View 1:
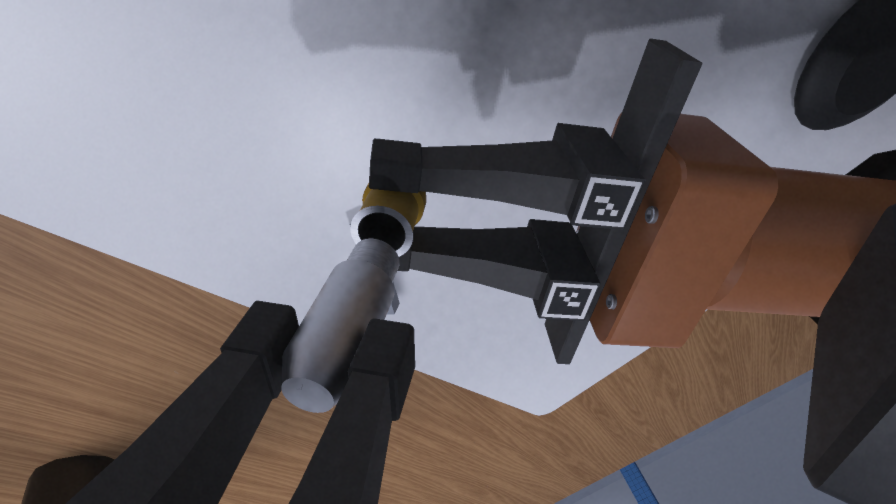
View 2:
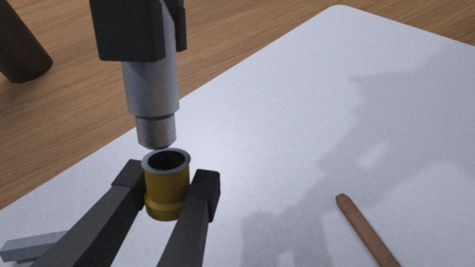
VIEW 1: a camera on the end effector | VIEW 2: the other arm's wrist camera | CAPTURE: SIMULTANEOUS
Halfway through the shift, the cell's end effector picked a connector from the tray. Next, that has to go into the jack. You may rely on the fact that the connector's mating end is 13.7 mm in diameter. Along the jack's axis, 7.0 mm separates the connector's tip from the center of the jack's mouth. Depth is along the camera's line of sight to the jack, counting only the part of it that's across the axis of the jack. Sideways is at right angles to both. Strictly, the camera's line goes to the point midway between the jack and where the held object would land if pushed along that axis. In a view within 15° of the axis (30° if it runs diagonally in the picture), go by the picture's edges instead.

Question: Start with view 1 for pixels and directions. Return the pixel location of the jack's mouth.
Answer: (381, 233)

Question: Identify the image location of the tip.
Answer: (378, 254)

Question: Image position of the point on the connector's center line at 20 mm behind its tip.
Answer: (354, 301)

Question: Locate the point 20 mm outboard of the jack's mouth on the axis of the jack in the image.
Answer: (364, 275)

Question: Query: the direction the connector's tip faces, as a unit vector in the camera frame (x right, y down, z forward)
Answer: [0.19, -0.59, 0.78]

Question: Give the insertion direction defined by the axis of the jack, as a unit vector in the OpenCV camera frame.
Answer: [0.11, -0.58, 0.81]

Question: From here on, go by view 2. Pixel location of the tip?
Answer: (158, 144)

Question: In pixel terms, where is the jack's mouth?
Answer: (166, 159)

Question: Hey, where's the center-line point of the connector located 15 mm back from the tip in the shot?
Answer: (154, 105)

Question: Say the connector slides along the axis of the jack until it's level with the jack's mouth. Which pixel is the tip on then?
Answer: (159, 160)

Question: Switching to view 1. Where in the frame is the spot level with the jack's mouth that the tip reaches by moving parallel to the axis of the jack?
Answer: (383, 240)

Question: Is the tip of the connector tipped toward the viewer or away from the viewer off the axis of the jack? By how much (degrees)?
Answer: 3 degrees toward

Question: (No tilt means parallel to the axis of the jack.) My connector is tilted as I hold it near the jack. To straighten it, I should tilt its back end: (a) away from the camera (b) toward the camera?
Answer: b

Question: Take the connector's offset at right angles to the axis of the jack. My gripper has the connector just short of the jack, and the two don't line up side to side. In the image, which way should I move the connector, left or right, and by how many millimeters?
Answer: Left, 1 mm

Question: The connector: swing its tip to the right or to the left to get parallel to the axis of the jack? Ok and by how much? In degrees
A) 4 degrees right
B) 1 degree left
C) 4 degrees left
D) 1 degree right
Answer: C

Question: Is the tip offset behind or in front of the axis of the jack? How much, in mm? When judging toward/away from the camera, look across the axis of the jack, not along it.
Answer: 2 mm behind

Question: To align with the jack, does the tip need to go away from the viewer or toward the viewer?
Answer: Toward
